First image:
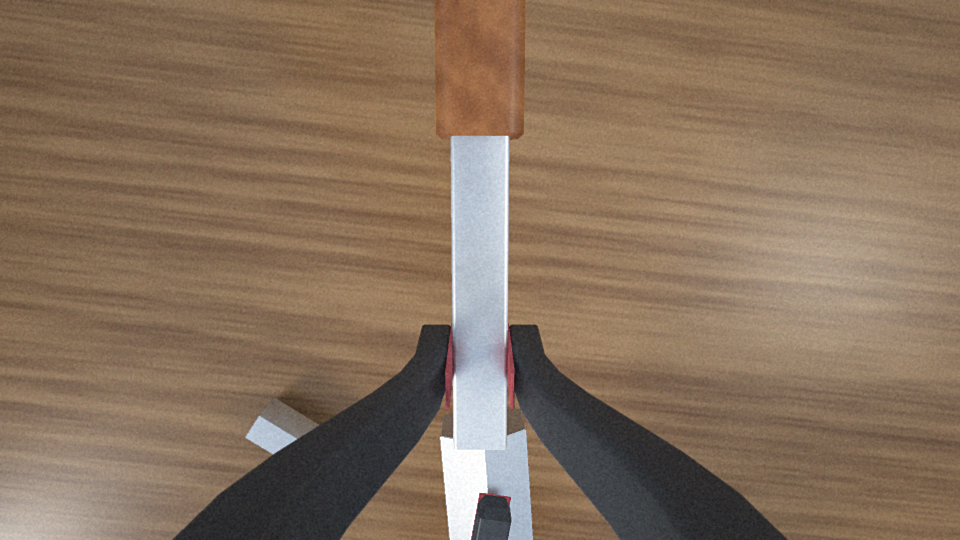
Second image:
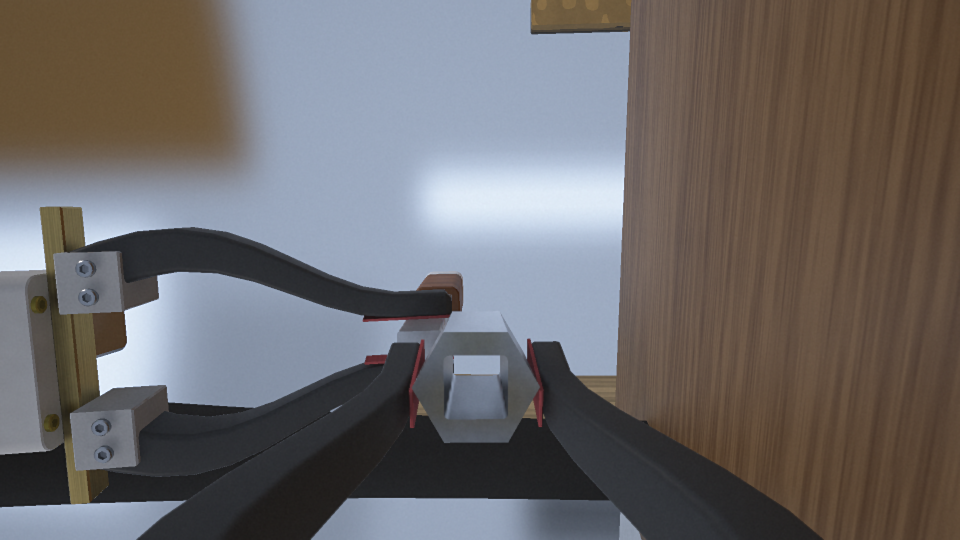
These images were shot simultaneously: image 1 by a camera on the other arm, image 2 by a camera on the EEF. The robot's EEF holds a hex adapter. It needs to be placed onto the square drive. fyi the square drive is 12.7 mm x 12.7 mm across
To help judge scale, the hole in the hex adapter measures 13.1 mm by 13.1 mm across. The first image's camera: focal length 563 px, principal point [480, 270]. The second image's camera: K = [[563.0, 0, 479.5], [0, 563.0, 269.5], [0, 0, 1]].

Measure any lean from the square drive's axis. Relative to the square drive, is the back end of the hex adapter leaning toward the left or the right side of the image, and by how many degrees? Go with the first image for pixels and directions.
Toward the right side, 4 degrees
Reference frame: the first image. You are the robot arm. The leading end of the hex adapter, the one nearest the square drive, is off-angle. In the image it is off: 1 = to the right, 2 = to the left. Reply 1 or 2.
2
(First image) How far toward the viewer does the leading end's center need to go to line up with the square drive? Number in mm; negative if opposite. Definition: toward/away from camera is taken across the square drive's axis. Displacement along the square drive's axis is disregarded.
16.0
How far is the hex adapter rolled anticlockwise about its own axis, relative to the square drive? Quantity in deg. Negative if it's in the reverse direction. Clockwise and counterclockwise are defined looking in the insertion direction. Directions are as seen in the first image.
-1
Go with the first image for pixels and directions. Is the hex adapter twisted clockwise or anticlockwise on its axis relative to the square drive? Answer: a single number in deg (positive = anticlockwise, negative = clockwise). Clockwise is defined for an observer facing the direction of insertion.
-1
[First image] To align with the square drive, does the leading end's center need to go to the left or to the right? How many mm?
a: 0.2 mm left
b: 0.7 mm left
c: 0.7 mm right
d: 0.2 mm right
b
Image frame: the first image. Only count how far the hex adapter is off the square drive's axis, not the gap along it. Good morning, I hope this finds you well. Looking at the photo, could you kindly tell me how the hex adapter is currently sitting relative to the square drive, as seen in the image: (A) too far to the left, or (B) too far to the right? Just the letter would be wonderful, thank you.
B
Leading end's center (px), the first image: [482, 421]
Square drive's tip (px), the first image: [479, 437]
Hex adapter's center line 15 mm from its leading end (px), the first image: [486, 471]
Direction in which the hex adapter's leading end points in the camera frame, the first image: [-0.07, -0.98, -0.17]
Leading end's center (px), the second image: [476, 351]
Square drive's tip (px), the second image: [420, 353]
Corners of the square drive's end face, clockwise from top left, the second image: [396, 331], [441, 330], [443, 374], [398, 375]
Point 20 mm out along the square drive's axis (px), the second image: [412, 372]
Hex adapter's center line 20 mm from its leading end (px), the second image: [476, 366]
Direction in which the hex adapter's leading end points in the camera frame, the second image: [0.00, -0.03, 1.00]
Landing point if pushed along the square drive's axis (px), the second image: [476, 348]
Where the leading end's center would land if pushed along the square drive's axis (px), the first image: [482, 410]
